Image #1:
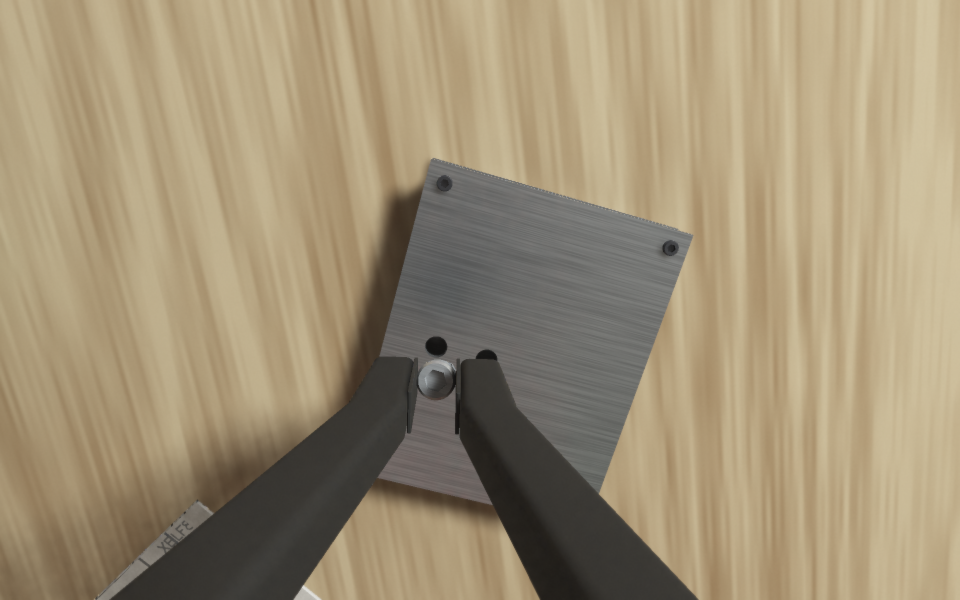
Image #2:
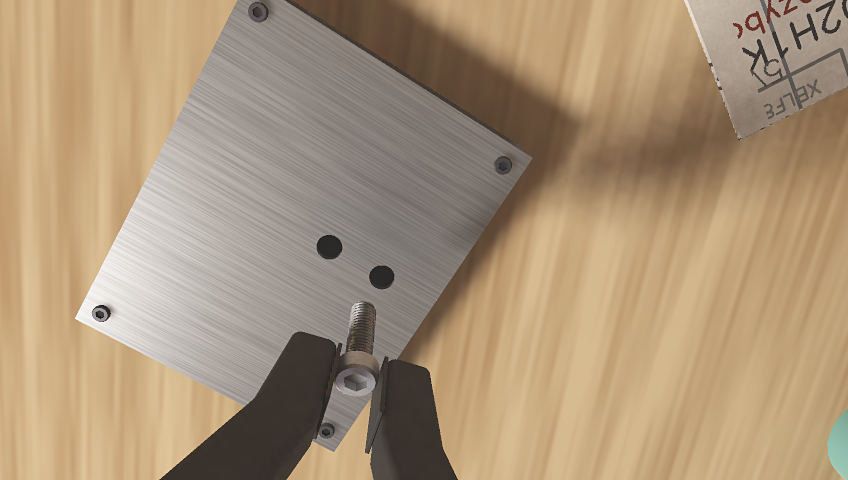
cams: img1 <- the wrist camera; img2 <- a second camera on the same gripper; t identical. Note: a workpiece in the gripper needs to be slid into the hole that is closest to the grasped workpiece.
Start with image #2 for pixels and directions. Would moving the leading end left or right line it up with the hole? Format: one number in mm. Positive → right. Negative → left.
3.1

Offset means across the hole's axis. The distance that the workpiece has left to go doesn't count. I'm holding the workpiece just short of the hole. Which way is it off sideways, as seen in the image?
Left.

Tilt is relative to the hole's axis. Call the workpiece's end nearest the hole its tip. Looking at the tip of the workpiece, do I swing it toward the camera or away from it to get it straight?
Away

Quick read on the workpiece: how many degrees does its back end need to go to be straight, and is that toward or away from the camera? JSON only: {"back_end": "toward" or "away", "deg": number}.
{"back_end": "toward", "deg": 15.6}
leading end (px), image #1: [444, 371]
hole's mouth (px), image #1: [436, 346]
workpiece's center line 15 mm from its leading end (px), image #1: [439, 377]
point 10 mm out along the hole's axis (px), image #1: [434, 357]
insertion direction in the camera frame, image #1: [-0.03, -0.24, 0.97]
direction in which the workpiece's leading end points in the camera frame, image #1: [0.04, 0.02, 1.00]
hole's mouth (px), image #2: [381, 277]
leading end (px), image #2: [363, 310]
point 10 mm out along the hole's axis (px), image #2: [379, 291]
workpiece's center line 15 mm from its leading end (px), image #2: [358, 354]
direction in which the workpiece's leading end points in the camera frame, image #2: [0.00, -0.55, 0.84]
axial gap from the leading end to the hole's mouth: 22.6 mm
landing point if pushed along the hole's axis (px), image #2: [370, 276]
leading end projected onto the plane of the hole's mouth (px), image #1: [446, 345]
